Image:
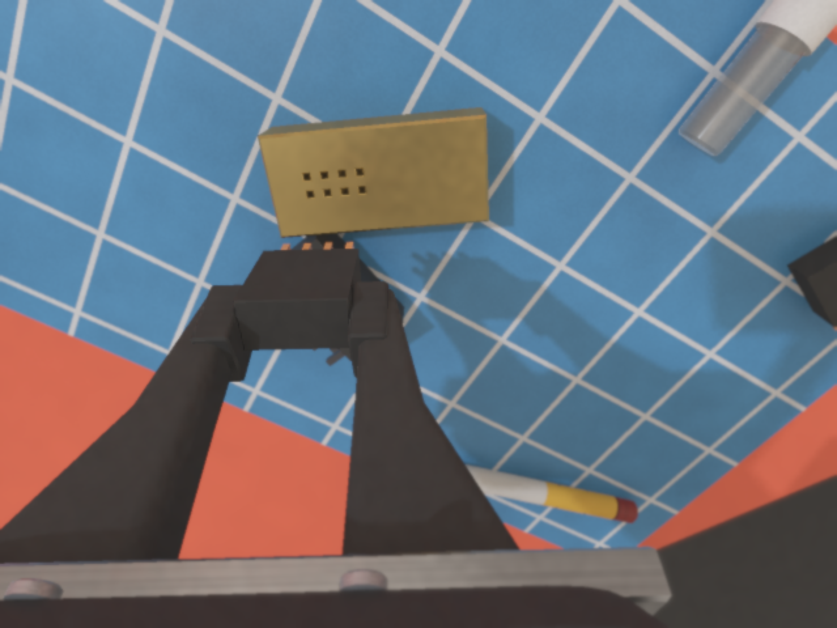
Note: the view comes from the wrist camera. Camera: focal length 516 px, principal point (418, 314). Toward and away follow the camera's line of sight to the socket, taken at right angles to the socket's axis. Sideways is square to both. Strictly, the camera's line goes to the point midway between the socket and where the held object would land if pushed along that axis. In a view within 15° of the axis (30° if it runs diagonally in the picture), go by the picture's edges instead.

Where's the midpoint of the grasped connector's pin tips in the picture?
(319, 255)

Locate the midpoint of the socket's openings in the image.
(334, 183)

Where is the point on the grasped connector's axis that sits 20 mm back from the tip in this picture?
(305, 294)

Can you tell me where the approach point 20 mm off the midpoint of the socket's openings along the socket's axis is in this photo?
(321, 204)

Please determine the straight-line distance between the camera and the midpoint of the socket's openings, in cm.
15.4 cm

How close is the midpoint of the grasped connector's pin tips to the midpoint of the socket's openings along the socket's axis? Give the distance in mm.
29.4 mm

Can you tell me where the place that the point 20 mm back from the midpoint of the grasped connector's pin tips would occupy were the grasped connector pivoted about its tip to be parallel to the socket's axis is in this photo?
(302, 292)

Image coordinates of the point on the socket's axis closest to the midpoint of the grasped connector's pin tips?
(314, 216)

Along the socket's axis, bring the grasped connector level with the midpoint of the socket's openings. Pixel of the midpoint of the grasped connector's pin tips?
(338, 217)

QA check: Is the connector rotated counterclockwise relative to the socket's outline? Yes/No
No

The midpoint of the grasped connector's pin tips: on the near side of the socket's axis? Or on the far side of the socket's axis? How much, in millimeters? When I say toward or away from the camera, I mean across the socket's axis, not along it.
8.2 mm to the far side

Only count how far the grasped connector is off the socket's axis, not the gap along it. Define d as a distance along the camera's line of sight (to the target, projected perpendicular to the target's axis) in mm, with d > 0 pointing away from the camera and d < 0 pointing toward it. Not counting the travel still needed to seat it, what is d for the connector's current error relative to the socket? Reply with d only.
8.2

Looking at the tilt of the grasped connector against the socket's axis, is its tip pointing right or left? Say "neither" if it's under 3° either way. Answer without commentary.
neither

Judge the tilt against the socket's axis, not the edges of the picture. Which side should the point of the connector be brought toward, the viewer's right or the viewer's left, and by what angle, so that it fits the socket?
The viewer's right, 2°
